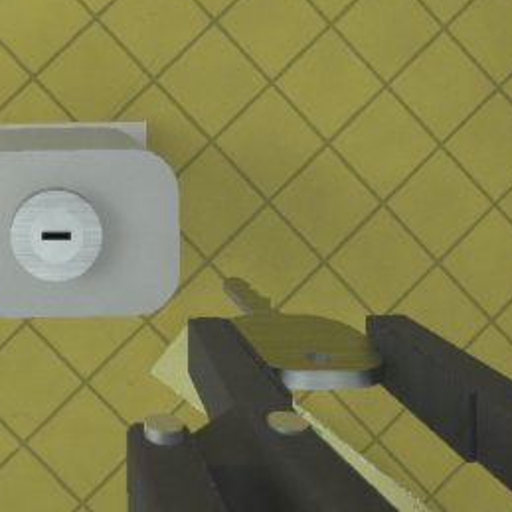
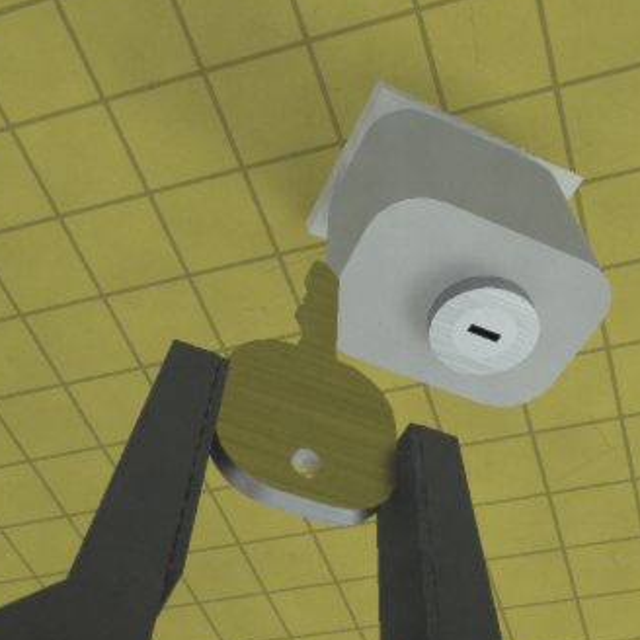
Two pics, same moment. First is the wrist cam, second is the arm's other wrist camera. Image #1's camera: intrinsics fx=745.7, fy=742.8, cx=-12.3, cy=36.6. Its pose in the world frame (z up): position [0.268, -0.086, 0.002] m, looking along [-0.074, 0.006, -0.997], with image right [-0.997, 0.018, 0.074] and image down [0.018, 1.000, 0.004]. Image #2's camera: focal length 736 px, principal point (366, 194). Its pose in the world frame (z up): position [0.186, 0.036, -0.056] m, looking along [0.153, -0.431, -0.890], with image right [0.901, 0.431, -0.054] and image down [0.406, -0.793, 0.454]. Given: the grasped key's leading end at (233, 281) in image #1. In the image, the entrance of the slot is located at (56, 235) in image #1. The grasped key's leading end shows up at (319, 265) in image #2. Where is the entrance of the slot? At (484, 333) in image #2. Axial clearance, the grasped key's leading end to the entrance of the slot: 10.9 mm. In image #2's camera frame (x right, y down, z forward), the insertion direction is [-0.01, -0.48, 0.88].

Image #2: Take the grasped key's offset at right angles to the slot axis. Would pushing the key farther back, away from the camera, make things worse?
No
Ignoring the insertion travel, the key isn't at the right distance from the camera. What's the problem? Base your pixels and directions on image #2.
It's too close to the camera.
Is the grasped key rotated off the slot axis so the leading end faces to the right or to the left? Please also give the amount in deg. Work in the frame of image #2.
0.0°
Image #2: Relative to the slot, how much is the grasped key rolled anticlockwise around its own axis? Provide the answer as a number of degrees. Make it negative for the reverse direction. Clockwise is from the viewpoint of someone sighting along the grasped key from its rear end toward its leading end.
-0.2
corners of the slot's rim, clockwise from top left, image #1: (41, 231), (70, 231), (70, 240), (41, 240)
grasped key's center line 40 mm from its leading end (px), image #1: (312, 360)
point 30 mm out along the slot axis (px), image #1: (70, 277)
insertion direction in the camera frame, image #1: [0.00, -0.01, 1.00]
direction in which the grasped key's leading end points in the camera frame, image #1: [0.00, -0.01, 1.00]
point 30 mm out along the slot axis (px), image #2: (512, 454)
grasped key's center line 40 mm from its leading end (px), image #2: (303, 455)
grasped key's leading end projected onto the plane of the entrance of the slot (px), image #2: (322, 231)
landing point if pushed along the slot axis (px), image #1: (218, 265)
